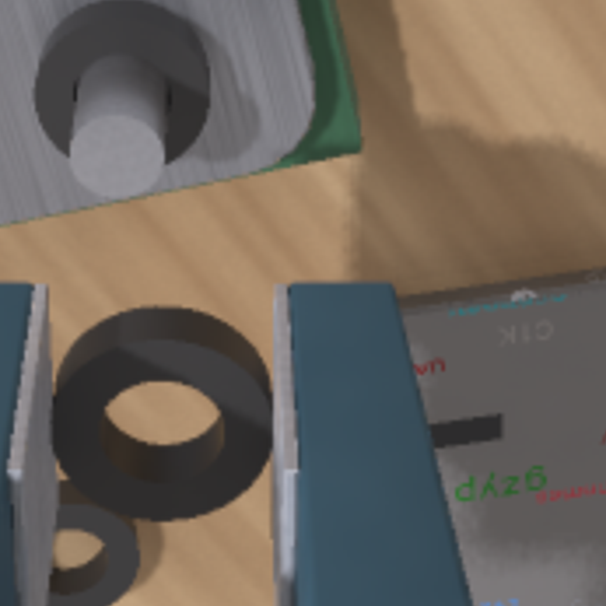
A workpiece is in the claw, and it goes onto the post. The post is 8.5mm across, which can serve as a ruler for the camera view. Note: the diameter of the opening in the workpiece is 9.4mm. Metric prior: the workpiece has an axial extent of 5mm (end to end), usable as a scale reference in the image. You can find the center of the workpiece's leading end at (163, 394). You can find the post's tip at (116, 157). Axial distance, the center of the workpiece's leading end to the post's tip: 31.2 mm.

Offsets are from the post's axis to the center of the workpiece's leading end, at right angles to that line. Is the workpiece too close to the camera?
No.
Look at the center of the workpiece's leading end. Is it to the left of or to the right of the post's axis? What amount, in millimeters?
5.1 mm right
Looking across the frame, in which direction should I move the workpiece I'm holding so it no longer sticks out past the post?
To the left.
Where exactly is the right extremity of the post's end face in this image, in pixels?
(164, 159)
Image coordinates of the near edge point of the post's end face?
(119, 115)
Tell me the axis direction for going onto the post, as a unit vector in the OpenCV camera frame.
[0.00, -0.47, 0.88]
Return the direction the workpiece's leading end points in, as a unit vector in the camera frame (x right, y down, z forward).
[0.00, -0.47, 0.88]
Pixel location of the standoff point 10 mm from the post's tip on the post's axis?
(111, 214)
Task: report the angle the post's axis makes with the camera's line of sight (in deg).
29
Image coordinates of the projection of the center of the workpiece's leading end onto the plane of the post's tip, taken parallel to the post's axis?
(171, 191)
